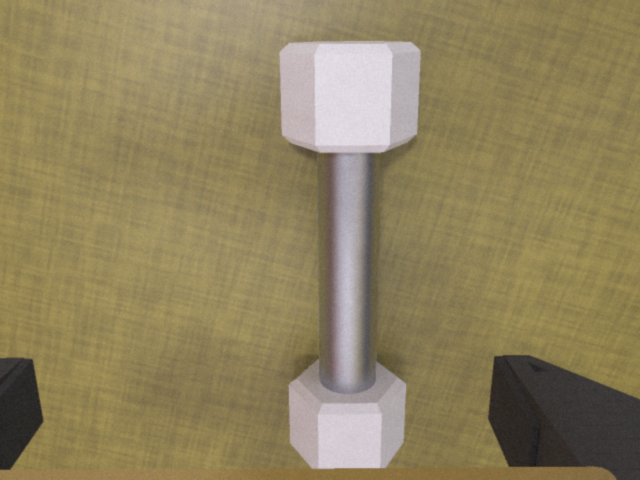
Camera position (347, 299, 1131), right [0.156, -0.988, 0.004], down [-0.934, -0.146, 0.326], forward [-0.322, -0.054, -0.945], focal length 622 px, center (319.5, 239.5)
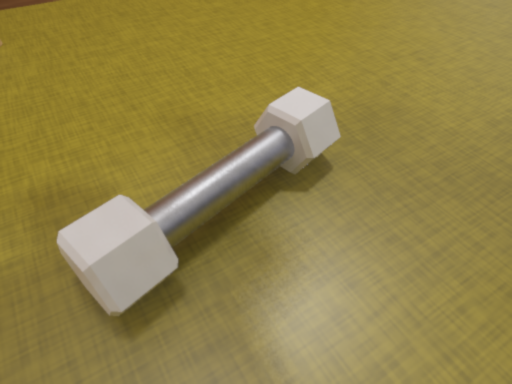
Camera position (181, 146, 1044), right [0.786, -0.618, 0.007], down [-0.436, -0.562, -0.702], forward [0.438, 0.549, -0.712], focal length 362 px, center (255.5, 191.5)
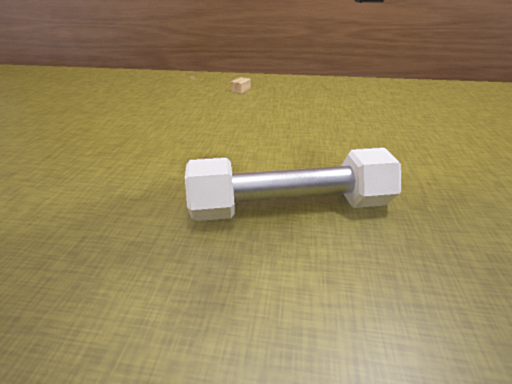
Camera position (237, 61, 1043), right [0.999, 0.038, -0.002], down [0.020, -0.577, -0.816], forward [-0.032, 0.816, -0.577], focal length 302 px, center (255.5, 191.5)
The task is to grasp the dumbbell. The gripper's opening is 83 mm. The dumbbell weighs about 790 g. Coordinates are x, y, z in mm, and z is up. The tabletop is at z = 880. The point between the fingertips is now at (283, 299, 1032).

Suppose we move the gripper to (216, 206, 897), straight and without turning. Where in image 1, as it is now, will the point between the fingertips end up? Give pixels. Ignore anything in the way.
(484, 378)

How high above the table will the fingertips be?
17 mm

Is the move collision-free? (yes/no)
no

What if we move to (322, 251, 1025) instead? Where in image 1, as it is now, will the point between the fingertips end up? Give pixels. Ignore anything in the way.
(565, 215)

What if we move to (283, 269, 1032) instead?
(426, 410)

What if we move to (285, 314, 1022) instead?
(193, 345)

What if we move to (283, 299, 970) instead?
(282, 266)

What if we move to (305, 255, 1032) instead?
(531, 317)

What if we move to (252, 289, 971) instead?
(303, 370)
